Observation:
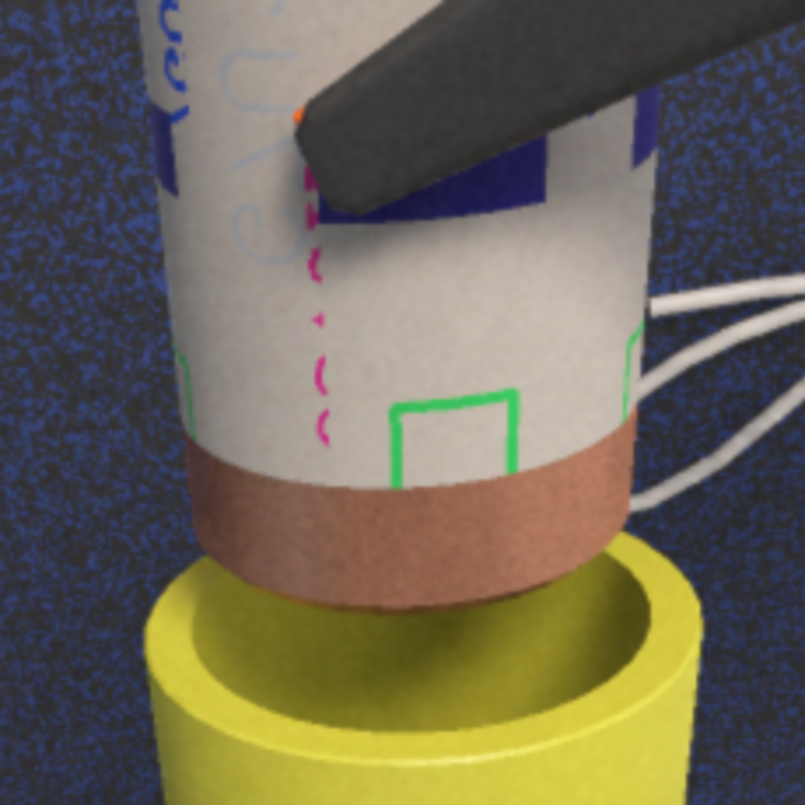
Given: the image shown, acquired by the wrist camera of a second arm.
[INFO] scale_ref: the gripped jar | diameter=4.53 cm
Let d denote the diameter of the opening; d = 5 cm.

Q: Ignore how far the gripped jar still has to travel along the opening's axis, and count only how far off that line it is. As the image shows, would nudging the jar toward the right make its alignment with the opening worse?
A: No

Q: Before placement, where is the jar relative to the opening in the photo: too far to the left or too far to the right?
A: It's too far to the left.
